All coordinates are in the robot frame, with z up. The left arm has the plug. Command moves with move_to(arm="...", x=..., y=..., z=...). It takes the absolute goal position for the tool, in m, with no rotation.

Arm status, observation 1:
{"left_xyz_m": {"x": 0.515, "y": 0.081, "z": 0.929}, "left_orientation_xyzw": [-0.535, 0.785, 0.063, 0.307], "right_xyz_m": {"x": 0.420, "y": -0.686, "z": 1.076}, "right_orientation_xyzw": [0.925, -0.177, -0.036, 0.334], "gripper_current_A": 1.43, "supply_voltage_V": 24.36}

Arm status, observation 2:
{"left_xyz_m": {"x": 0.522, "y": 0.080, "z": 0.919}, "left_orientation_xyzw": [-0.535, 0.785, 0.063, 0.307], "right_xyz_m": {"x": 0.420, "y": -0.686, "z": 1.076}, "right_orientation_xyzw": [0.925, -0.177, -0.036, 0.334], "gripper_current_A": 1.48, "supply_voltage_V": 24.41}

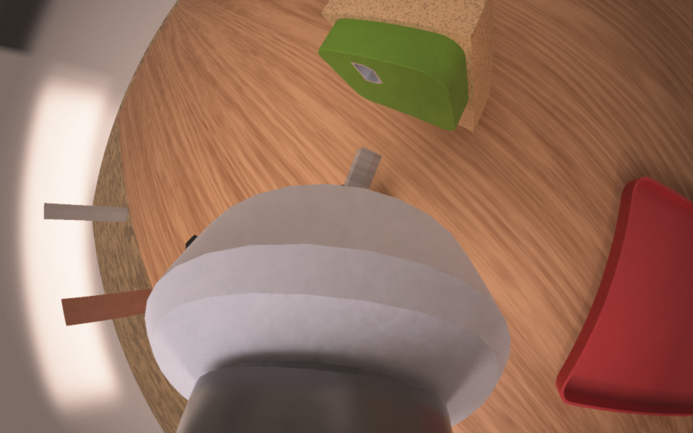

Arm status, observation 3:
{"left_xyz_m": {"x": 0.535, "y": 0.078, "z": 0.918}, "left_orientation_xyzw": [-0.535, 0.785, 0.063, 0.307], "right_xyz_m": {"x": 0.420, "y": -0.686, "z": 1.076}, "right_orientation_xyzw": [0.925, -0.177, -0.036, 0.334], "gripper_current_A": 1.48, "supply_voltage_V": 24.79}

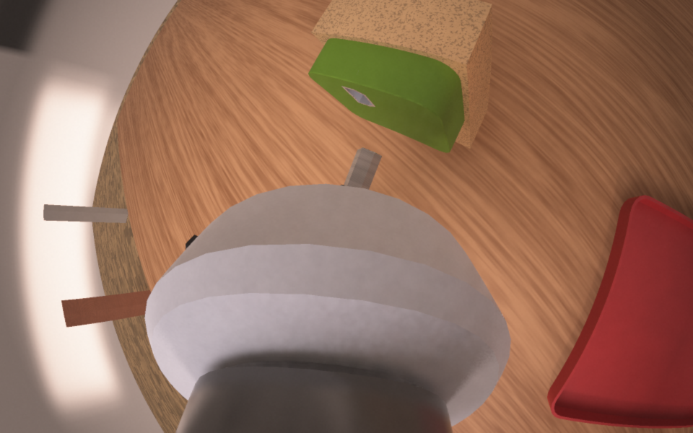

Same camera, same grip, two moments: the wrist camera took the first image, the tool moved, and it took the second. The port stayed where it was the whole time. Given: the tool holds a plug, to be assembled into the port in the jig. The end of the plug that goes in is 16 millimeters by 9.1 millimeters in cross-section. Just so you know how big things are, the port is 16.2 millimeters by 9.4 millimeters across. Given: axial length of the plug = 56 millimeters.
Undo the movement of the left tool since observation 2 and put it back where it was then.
move_to(arm="left", x=0.522, y=0.080, z=0.919)
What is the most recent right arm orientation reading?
[0.925, -0.177, -0.036, 0.334]
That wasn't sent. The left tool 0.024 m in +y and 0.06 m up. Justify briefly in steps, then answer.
Now at {"x": 0.535, "y": 0.078, "z": 0.918}
Move by {"x": 0.000, "y": 0.024, "z": 0.060}
x: 0.535 + 0.000 = 0.535
y: 0.078 + 0.024 = 0.102
z: 0.918 + 0.060 = 0.978
Answer: move_to(arm="left", x=0.535, y=0.102, z=0.978)
